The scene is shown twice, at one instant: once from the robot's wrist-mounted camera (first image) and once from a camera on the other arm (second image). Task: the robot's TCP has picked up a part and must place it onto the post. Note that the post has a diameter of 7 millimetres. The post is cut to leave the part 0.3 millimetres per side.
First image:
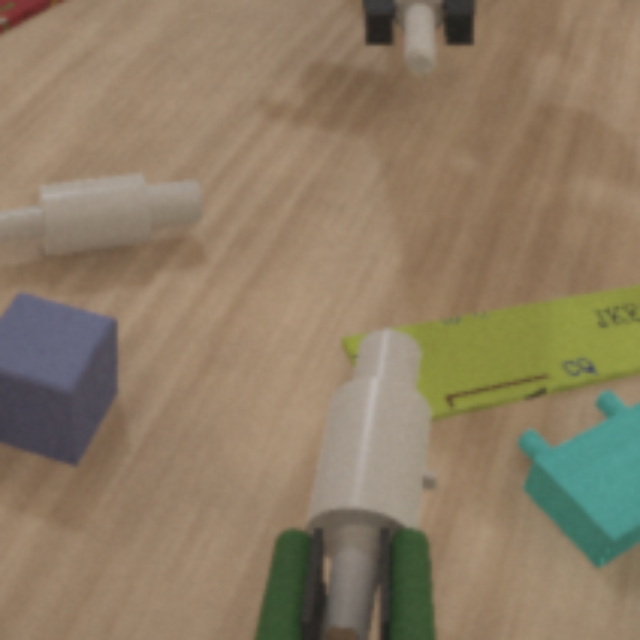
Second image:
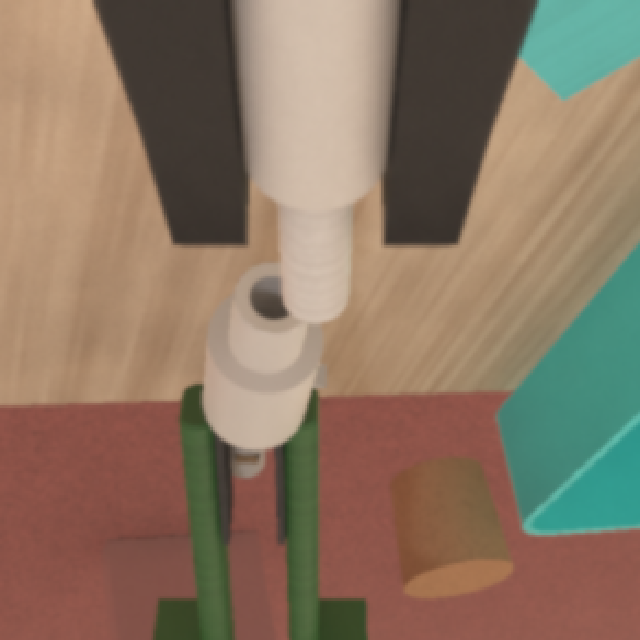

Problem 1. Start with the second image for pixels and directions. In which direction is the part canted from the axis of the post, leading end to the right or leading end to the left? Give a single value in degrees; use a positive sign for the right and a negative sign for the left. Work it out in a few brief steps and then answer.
Leading end at (273, 297)
50 mm back along its center line: (252, 410)
If it were straight, that would be at (281, 427)
The difference has a component of 28.3 px to the left
At about 5.15 px/mm, that's 28.3 / 5.15 = 5.5 mm
Its rear end leans asin(5.5 / 50) = 6° that way, so its leading end points to the right
Final answer: 6
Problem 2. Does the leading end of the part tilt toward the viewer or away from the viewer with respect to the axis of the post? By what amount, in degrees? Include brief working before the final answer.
Leading end at (273, 297)
50 mm back along its center line: (252, 410)
If it were straight, that would be at (281, 427)
The difference has a component of 17.1 px away from the viewer
At about 4.71 px/mm, that's 17.1 / 4.71 = 3.6 mm
Its rear end leans asin(3.6 / 50) = 4° that way, so its leading end points toward the viewer
Final answer: Toward, 4 degrees
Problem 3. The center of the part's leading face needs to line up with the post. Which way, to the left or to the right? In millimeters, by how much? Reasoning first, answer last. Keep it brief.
Leading end at (273, 297), post at (315, 298)
Gap along the axis ≈ 57.6 mm
Pushed straight on, it lands at (257, 41)
Its miss has a component of 48.5 px to the left
Scale that way ≈ 9.13 px/mm
Offset = 48.5 / 9.13 = 5.3 mm
Final answer: Right, 5.3 mm
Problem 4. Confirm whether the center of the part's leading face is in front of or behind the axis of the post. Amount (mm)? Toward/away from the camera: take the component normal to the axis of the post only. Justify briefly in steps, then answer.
The second image: leading end at (273, 297), post at (315, 298)
The first image: leading end at (390, 350), post at (420, 64)
Let g be the gap along the axis, d the offset away from the second image's camera, and s the offset to the right in the second image
s ≈ -5.3 mm
In the second image it looks -0.2 mm out along the axis: 0.49 g - 0.87 d - 0.03 s = -0.2
In the first image it looks 56.4 mm out along the axis: 0.48 g + 0.87 d + 0.07 s = 56.4
Solving: g = 58.2 mm, d = 33.2 mm
Final answer: Behind, 33.2 mm
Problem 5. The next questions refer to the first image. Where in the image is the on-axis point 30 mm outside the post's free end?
(423, 135)
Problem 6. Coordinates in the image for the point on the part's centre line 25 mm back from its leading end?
(374, 449)
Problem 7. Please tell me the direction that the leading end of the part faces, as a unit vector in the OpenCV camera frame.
[0.11, -0.77, 0.62]
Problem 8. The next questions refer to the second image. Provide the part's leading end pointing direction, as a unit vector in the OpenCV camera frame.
[0.11, -0.25, -0.96]
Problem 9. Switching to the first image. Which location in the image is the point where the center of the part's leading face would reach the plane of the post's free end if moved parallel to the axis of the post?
(391, 183)
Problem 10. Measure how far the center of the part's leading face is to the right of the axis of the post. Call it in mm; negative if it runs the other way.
-7.0
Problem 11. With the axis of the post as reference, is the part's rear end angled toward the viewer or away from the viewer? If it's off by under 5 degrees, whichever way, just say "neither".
neither
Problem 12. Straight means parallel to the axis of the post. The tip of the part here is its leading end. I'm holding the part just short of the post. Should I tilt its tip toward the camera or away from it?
Away from the camera.
